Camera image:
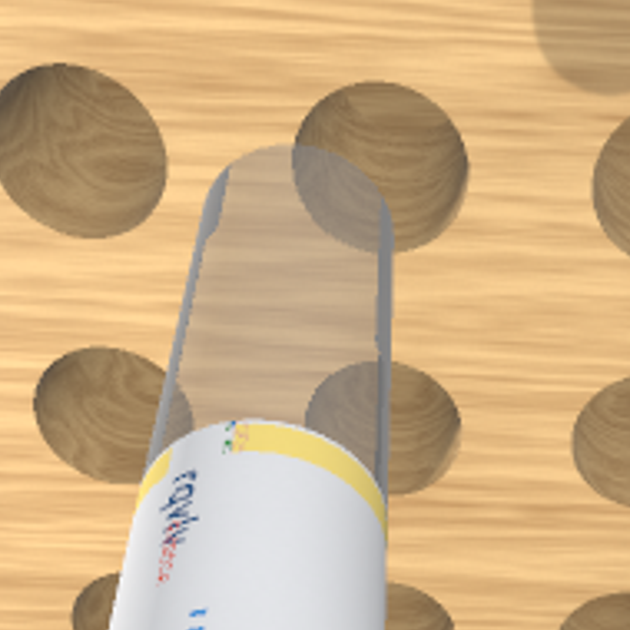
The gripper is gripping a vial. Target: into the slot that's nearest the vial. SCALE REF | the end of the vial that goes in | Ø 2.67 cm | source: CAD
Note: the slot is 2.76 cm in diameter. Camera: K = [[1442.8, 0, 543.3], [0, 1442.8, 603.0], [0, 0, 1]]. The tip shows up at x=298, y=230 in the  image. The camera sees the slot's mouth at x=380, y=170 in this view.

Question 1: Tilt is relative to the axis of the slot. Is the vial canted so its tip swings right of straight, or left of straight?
Left
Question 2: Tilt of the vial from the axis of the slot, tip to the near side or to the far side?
Near side
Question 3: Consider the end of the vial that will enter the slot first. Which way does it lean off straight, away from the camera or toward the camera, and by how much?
Toward the camera, 4.5°
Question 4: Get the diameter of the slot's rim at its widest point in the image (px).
181 px
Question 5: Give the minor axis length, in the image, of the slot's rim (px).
167 px
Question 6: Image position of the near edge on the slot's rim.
x=404, y=86
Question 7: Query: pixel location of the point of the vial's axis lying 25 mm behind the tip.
x=287, y=326
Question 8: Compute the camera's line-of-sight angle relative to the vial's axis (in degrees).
29.1°
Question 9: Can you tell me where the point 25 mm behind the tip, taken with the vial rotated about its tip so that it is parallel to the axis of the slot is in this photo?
x=273, y=309
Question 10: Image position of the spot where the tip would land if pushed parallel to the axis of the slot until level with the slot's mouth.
x=320, y=162
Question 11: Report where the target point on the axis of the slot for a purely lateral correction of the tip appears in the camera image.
x=365, y=239
